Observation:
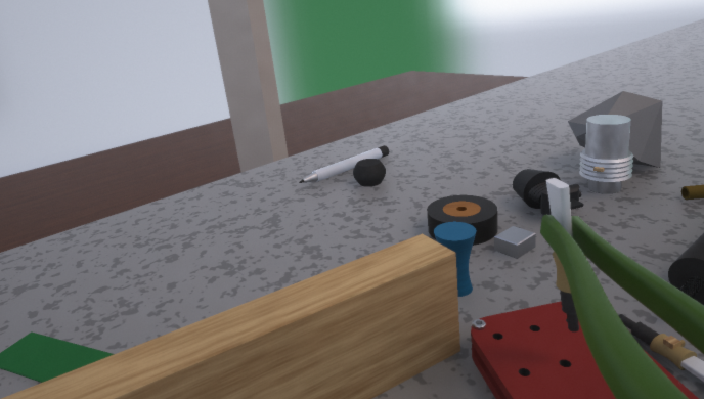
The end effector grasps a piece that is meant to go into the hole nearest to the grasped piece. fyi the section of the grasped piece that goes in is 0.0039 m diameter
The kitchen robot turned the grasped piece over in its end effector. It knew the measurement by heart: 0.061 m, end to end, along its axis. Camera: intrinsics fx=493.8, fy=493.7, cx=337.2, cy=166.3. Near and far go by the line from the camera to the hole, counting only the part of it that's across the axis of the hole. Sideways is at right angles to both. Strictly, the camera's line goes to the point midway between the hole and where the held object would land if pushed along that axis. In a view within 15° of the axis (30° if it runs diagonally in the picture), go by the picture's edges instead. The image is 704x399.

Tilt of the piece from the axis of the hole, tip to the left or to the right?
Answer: right
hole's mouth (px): x=565, y=363
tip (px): x=573, y=328
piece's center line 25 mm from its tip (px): x=567, y=273
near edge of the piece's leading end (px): x=573, y=332
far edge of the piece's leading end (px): x=573, y=325
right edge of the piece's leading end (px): x=579, y=329
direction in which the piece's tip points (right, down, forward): [0.24, 0.92, 0.30]
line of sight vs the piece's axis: 52 deg
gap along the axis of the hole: 16 mm
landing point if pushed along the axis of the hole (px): x=572, y=362
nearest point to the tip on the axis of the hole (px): x=566, y=329
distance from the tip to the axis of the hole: 3 mm
